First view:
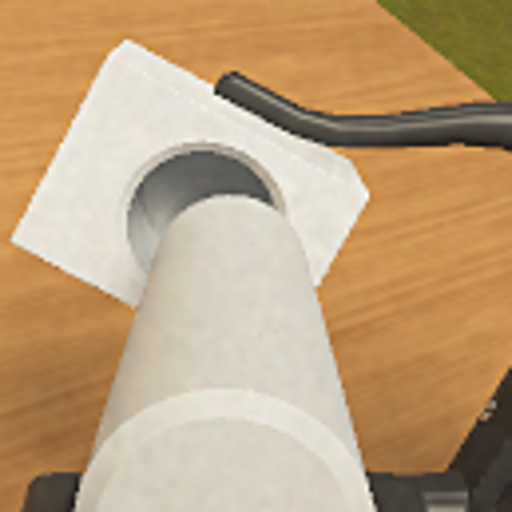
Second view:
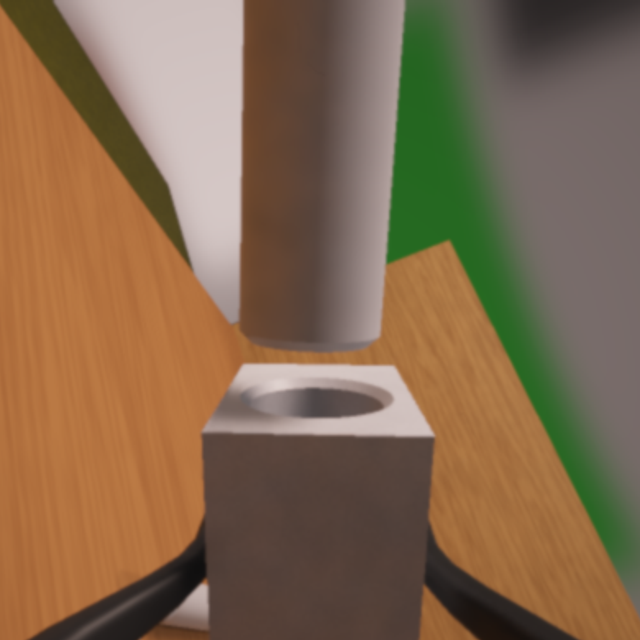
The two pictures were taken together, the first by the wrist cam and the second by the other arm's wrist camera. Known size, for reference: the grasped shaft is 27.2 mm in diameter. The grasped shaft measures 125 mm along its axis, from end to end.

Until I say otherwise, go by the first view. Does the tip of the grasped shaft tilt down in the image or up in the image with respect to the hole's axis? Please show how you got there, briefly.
Tip at (230, 269)
50 mm back along its center line: (228, 337)
If it were straight, that would be at (229, 349)
The difference has a component of 11.9 px up in the image
At about 6.79 px/mm, that's 11.9 / 6.79 = 1.8 mm
Its tail end leans asin(1.8 / 50) = 2° that way, so its tip points down in the image
Answer: down
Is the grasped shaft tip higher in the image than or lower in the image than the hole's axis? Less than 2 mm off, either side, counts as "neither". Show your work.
Tip at (230, 269), hole at (201, 227)
Gap along the axis ≈ 12.8 mm
Pushed straight in, it lands at (230, 253)
Its miss has a component of 25.6 px down in the image
Scale that way ≈ 5.23 px/mm
Offset = 25.6 / 5.23 = 4.9 mm
Answer: lower
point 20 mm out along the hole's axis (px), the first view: (199, 250)
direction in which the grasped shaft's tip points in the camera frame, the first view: [0.06, -0.15, 0.99]
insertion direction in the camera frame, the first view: [0.06, -0.18, 0.98]
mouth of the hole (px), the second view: (316, 395)
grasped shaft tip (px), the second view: (308, 341)
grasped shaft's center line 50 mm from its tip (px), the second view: (321, 55)
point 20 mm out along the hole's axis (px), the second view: (318, 300)
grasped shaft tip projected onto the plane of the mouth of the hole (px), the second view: (308, 404)
